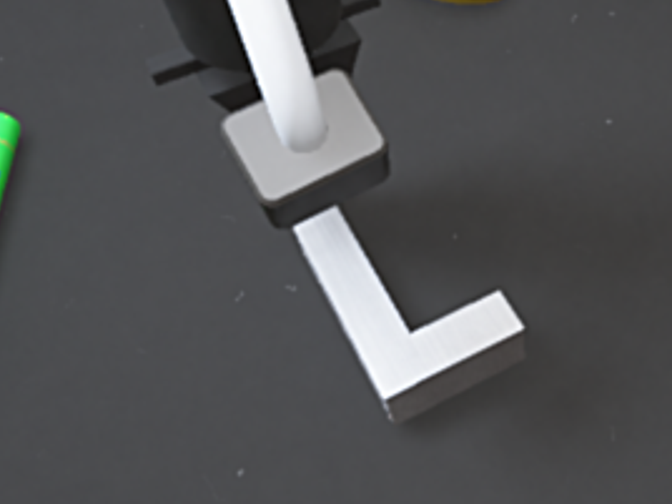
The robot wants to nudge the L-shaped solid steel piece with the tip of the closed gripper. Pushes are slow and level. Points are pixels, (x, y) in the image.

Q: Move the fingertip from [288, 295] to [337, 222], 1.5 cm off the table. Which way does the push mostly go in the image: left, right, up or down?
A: up

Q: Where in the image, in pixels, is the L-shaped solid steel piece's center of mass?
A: [392, 319]

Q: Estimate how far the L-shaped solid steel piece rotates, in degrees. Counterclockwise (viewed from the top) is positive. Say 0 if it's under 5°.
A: -20
